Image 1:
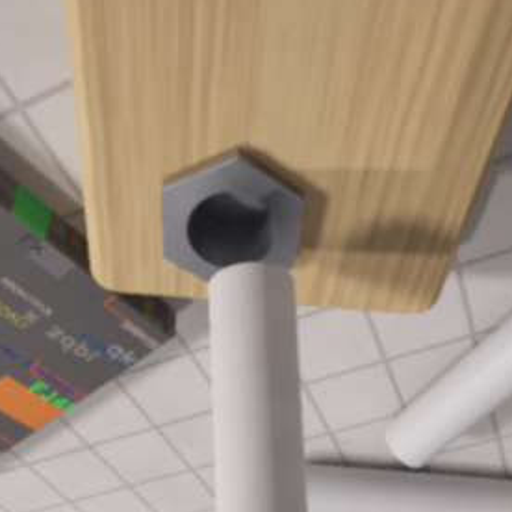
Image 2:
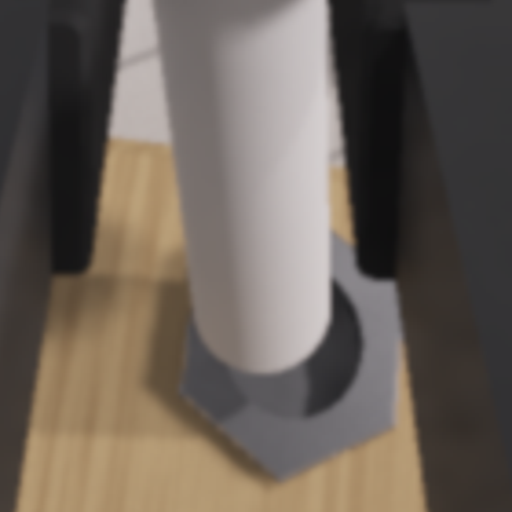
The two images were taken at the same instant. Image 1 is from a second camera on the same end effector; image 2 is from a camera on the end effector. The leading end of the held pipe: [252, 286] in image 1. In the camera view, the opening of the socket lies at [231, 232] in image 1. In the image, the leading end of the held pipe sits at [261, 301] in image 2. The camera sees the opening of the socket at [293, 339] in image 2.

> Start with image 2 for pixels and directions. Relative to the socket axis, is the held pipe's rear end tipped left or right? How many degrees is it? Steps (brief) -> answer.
Tip at [261, 301]
30 mm back along its center line: [249, 138]
If it were straight, that would be at [258, 258]
The difference has a component of 8.6 px left
At about 11.72 px/mm, that's 8.6 / 11.72 = 0.7 mm
Its rear end leans asin(0.7 / 30) = 1° that way, so its tip points right
Answer: left, 1°
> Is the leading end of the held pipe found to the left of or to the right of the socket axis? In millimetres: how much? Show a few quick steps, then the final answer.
Tip at [261, 301], socket at [293, 339]
Gap along the axis ≈ 9.8 mm
Pushed straight in, it lands at [262, 312]
Its miss has a component of 30.7 px left
Scale that way ≈ 9.54 px/mm
Offset = 30.7 / 9.54 = 3.2 mm
Answer: left, 3.2 mm
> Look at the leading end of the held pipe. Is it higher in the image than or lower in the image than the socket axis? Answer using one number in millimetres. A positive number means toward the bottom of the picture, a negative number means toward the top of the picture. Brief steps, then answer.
Tip at [261, 301], socket at [293, 339]
Gap along the axis ≈ 9.8 mm
Pushed straight in, it lands at [262, 312]
Its miss has a component of 26.8 px toward the top of the picture
Scale that way ≈ 10.63 px/mm
Offset = 26.8 / 10.63 = 2.5 mm
Answer: -2.5
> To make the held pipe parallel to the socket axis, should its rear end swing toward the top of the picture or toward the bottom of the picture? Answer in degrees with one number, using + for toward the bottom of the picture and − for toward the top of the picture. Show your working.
Tip at [261, 301]
30 mm back along its center line: [249, 138]
If it were straight, that would be at [258, 258]
The difference has a component of 124.0 px toward the top of the picture
At about 12.53 px/mm, that's 124.0 / 12.53 = 9.9 mm
Its rear end leans asin(9.9 / 30) = 19° that way, so its tip points toward the bottom of the picture
Answer: 19
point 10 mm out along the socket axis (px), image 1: [230, 274]
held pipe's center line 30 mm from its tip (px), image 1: [260, 468]
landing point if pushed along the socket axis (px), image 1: [251, 244]
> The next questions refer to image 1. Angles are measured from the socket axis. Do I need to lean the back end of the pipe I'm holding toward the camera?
Yes.
